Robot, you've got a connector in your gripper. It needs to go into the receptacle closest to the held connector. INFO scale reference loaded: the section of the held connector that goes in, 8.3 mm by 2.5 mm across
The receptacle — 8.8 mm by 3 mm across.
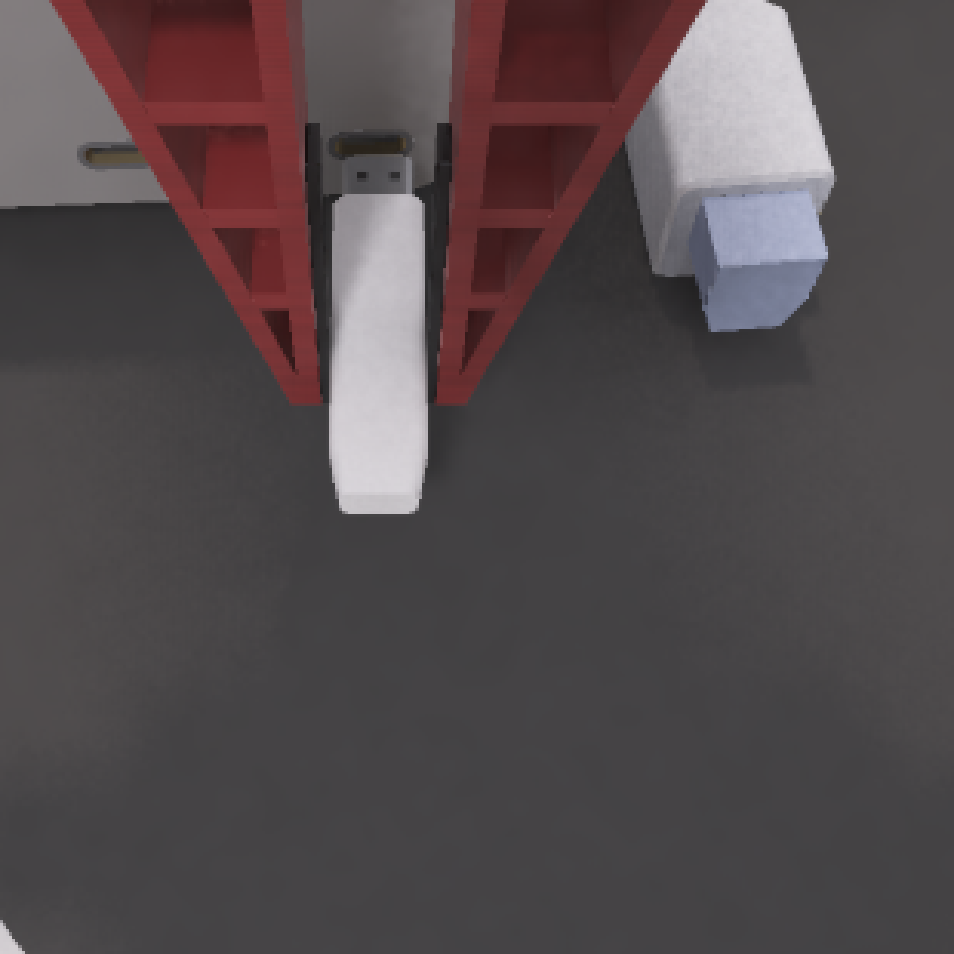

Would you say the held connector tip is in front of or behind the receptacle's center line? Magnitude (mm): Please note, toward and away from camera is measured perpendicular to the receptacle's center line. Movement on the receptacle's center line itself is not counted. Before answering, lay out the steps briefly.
Tip at (378, 162), receptacle at (370, 145)
Gap along the axis ≈ 6.1 mm
Pushed straight in, it lands at (376, 122)
Its miss has a component of 22.6 px toward the viewer
Scale that way ≈ 6.04 px/mm
Offset = 22.6 / 6.04 = 3.7 mm
So: In front, 3.7 mm
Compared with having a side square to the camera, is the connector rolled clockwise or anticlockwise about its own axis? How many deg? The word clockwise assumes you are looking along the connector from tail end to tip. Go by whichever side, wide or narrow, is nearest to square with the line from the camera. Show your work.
Across its tip, its midline runs from (343, 162) to (413, 162)
Square to the camera, that would run from (343, 162) to (413, 162)
So it's rolled about 0°
So: 0 degrees
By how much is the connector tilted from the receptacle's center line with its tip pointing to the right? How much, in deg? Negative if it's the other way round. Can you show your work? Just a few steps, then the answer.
Tip at (378, 162)
30 mm back along its center line: (378, 376)
If it were straight, that would be at (390, 377)
The difference has a component of 11.6 px to the left
At about 9.22 px/mm, that's 11.6 / 9.22 = 1.3 mm
Its tail end leans asin(1.3 / 30) = 2° that way, so its tip points to the right
So: 2
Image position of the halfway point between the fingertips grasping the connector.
(378, 386)
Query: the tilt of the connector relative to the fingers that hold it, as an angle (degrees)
90 degrees
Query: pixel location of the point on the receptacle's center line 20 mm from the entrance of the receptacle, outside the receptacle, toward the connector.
(377, 278)
